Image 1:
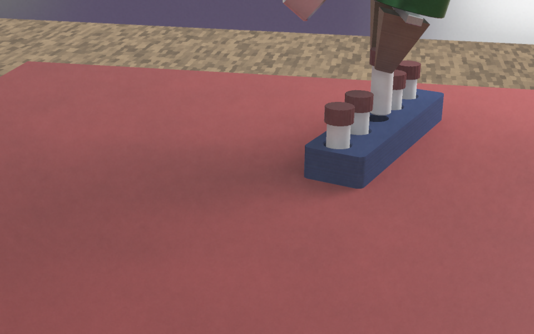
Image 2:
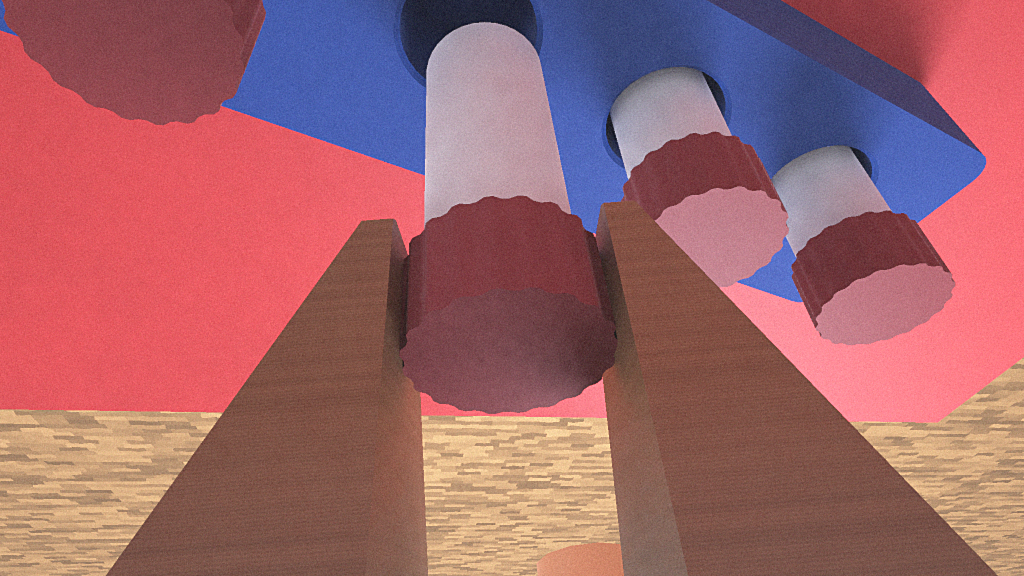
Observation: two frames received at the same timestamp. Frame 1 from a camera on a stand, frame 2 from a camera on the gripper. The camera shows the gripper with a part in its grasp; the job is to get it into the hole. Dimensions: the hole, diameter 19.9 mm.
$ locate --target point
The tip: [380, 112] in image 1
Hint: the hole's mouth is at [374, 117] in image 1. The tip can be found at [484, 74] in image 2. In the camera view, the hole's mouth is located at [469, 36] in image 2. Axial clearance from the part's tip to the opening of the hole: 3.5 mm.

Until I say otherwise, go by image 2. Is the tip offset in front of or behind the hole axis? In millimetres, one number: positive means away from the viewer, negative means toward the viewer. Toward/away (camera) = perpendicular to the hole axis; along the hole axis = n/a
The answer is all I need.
4.0

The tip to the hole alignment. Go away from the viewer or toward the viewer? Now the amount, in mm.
Toward, 4.0 mm

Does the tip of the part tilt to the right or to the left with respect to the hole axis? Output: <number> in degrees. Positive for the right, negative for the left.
-0.8

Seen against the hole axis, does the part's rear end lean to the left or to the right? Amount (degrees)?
Right, 0.8°

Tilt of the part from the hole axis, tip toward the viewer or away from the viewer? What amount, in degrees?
Away, 0.1°

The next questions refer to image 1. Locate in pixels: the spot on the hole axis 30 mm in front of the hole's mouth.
[377, 80]

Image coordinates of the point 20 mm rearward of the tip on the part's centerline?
[381, 87]

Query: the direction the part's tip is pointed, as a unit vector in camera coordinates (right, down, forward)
[-0.01, 0.94, 0.34]

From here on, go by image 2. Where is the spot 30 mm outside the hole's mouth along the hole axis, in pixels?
[474, 169]

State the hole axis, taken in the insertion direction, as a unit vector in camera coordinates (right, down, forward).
[-0.06, -0.76, 0.65]

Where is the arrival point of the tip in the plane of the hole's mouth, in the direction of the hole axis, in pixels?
[483, 61]

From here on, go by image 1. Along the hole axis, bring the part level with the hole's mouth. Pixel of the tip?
[379, 117]
